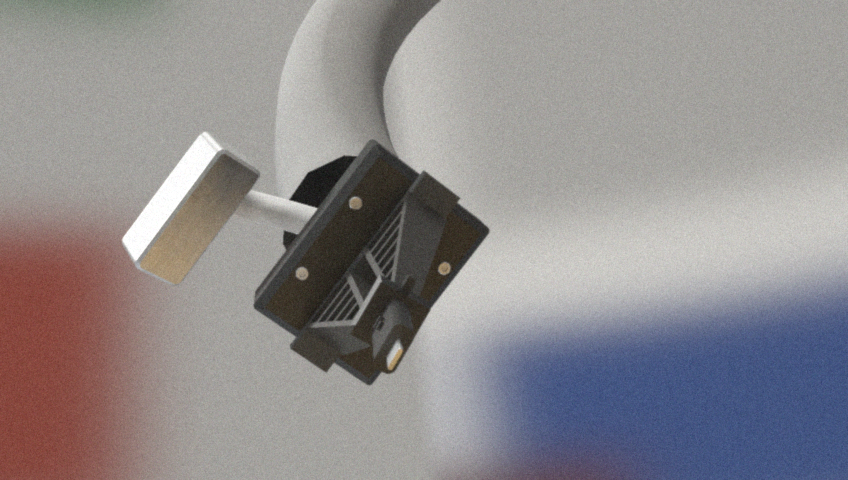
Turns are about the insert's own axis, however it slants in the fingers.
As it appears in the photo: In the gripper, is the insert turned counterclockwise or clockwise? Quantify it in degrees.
counterclockwise, 7 degrees
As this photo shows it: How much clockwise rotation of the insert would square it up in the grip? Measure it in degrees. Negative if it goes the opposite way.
+7
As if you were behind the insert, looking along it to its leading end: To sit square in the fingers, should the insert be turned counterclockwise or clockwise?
counterclockwise
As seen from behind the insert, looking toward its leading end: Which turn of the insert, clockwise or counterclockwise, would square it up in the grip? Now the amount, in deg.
counterclockwise, 7 degrees
